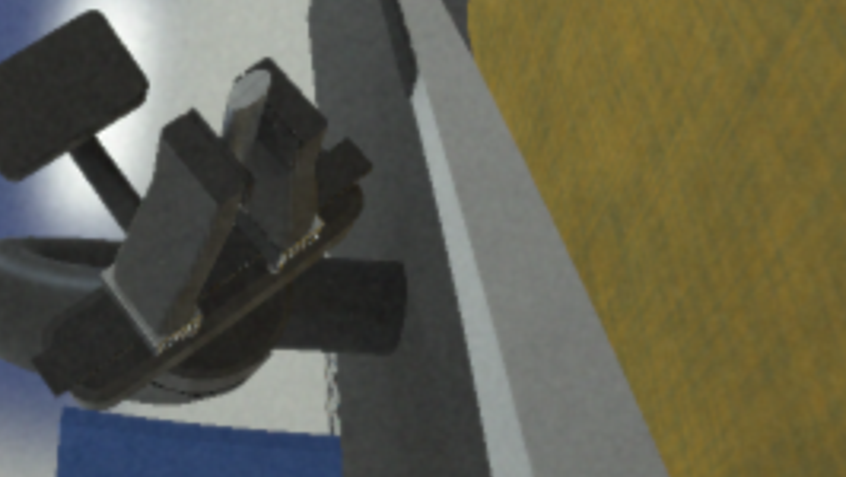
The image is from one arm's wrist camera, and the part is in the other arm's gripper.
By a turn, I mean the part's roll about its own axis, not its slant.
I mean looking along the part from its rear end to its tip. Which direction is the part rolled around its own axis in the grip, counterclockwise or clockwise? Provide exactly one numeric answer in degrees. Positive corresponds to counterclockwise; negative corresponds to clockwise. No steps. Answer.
-7
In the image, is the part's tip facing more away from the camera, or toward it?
toward
